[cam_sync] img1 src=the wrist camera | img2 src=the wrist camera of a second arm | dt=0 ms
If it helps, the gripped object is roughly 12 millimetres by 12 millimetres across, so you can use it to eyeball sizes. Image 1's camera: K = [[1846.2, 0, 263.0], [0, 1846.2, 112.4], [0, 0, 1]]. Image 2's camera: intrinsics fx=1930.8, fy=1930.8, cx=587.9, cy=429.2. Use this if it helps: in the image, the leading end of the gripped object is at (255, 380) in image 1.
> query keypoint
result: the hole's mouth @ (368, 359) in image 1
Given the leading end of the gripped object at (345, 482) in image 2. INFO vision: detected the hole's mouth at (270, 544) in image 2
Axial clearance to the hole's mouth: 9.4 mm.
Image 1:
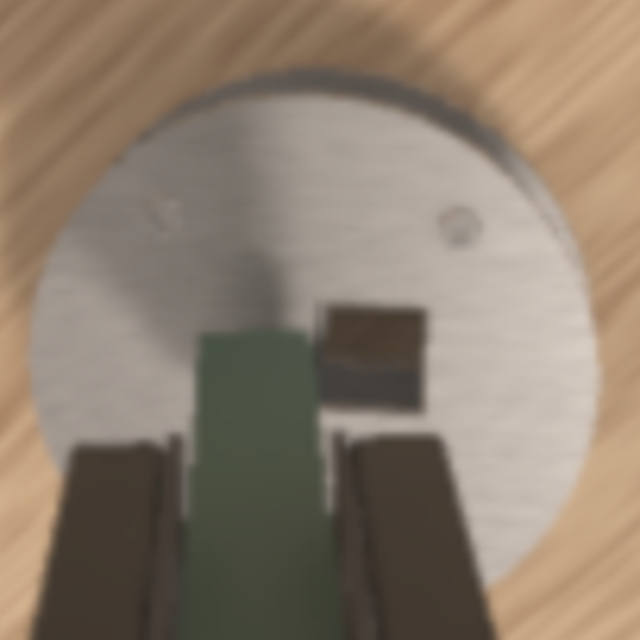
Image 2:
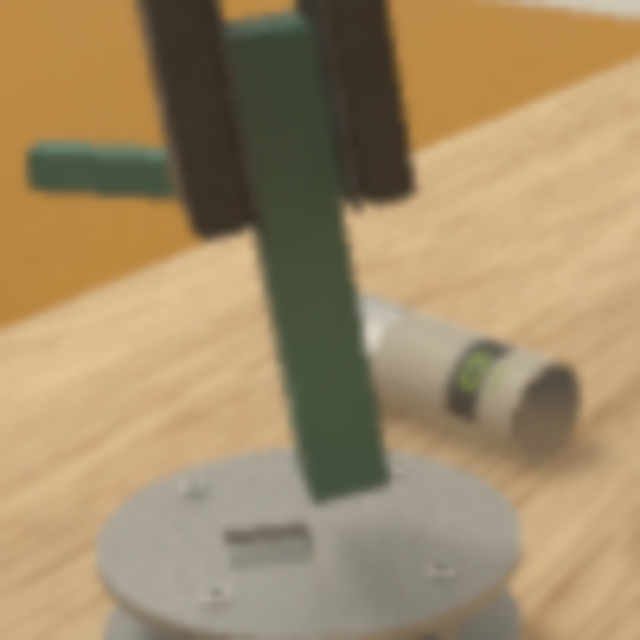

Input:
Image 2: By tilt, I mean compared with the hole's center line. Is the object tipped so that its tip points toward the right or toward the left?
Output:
Its tip points toward the right.
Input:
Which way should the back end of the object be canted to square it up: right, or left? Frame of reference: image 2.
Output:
It should be canted right.
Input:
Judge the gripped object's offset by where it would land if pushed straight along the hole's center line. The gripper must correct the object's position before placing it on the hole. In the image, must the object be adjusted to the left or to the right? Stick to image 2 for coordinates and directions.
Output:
To the left
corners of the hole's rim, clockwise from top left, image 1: (313, 303), (426, 309), (422, 415), (311, 408)
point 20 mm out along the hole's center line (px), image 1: (354, 428)
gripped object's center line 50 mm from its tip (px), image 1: (261, 610)
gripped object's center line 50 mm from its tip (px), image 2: (286, 164)
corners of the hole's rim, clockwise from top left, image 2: (223, 530), (305, 522), (318, 559), (233, 568)
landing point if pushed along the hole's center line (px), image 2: (346, 537)
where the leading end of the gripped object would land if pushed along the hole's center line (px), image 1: (266, 350)
